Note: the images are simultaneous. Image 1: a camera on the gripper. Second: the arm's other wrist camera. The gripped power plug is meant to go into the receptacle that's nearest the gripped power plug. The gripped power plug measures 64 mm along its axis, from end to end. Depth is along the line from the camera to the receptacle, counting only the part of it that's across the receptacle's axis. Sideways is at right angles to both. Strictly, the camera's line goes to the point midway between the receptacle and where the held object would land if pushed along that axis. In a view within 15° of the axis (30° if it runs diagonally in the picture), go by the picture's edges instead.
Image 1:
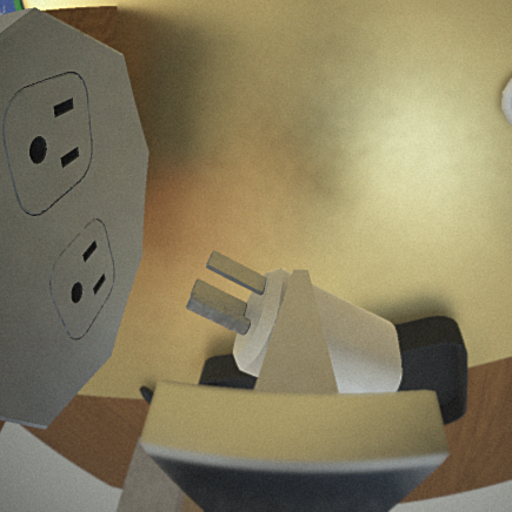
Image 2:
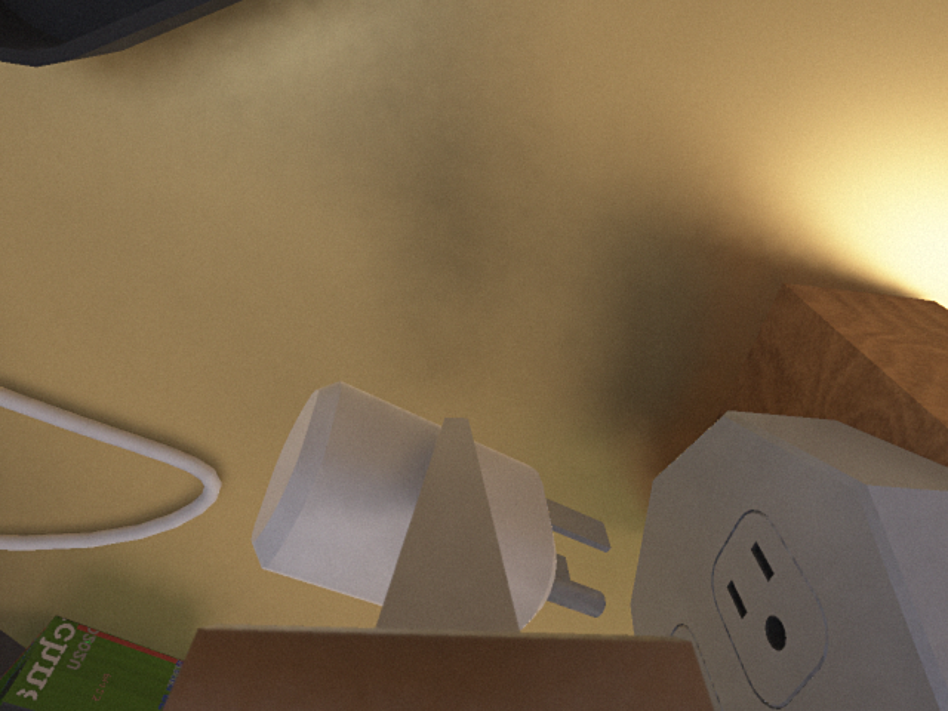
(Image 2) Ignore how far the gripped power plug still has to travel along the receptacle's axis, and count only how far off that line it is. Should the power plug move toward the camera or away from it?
toward
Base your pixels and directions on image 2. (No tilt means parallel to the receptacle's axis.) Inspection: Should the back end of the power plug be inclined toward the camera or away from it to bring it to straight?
The back end should be inclined 21° away from the camera.
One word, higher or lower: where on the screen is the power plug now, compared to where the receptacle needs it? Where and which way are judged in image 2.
higher
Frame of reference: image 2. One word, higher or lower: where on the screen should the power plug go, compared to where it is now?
lower
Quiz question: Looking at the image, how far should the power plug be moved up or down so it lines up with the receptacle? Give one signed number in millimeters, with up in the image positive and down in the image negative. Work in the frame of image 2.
-3 mm
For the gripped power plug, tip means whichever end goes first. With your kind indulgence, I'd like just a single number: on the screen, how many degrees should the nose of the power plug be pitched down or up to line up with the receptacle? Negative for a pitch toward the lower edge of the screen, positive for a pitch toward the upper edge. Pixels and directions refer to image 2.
+13°
